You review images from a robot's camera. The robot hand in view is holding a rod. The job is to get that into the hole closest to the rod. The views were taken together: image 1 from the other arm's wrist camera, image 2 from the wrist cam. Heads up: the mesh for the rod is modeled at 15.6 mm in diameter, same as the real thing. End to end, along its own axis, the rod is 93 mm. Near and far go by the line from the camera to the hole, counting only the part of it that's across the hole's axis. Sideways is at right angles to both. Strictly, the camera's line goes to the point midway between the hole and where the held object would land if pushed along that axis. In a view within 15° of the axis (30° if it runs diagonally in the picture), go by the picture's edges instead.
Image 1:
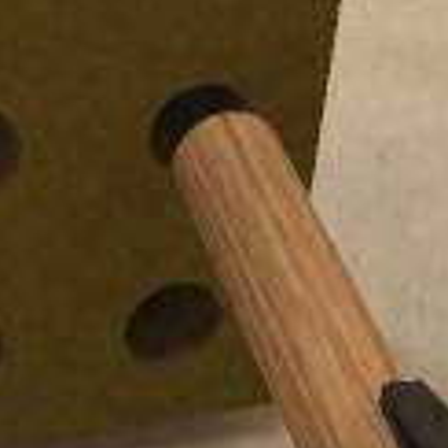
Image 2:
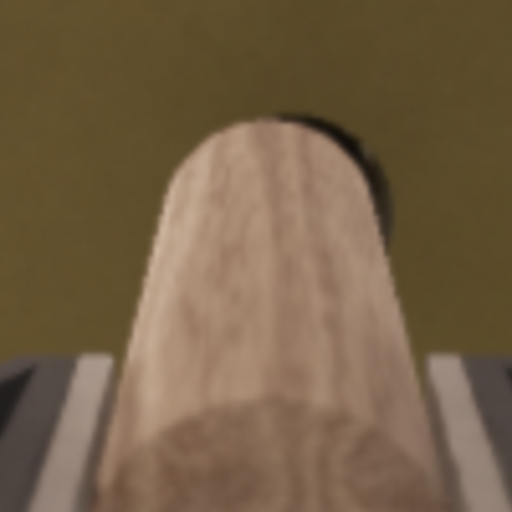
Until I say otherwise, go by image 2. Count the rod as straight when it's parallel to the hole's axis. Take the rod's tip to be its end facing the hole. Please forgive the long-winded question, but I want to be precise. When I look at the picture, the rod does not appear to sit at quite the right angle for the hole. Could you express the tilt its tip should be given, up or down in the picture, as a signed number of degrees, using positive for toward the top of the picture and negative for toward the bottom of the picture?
-6°

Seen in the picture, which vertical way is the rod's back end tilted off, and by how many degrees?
Down, 6°

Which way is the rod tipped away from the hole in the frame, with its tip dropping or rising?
rising

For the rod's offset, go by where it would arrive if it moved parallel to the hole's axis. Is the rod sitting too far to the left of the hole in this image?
Yes

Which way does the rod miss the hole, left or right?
left
